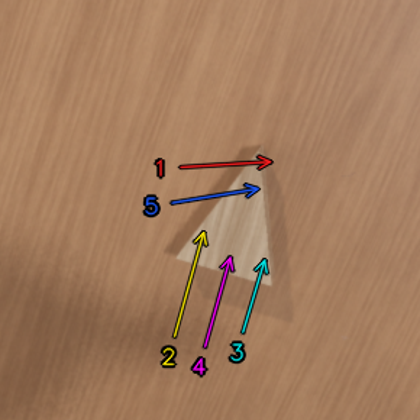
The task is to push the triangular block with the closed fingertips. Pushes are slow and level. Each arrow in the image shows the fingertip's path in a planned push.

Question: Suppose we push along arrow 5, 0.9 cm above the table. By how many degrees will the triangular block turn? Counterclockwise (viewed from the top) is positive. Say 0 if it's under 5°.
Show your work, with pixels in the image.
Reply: The push goes from [171, 202] to [257, 188].
In the image, it goes mostly right.
The center of mass is at [237, 227].
The push's line passes above the center of mass.
Pushing right, above the center of mass, turns it clockwise.
Answer: -29
